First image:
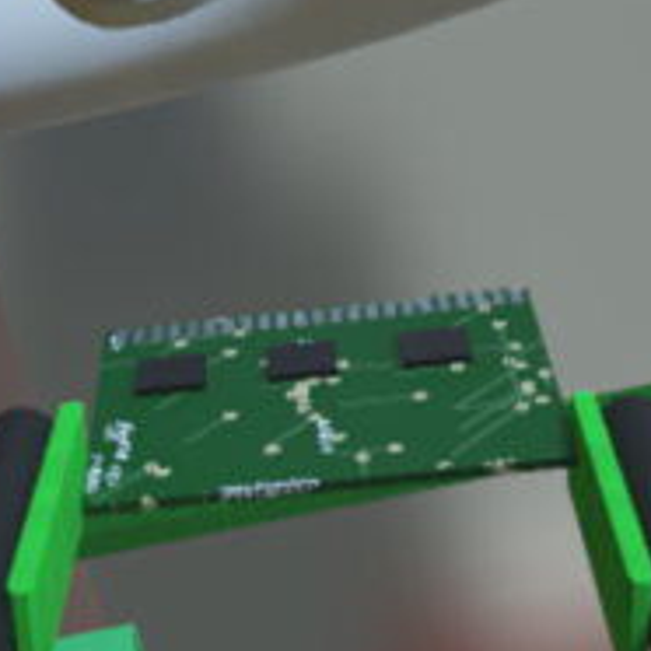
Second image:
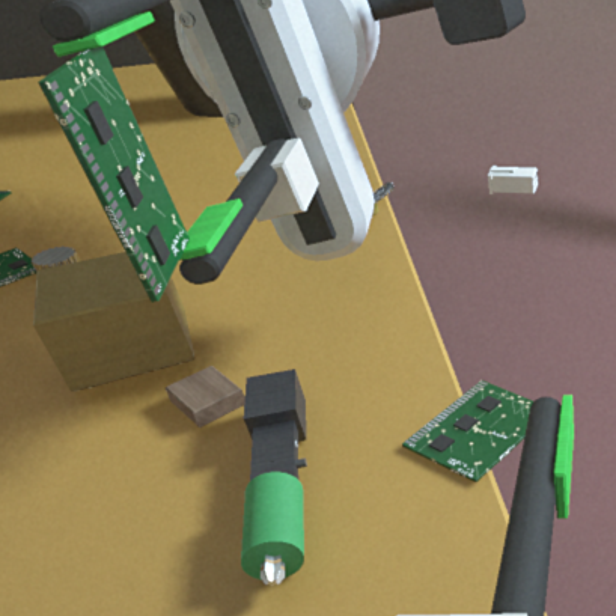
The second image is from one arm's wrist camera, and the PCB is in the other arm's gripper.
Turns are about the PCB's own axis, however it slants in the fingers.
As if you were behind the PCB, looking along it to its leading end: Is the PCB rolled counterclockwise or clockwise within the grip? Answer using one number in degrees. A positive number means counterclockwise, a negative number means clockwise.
4

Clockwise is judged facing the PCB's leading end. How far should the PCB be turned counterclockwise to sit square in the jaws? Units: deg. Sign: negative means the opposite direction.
4

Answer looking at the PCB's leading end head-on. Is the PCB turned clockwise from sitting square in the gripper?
Yes
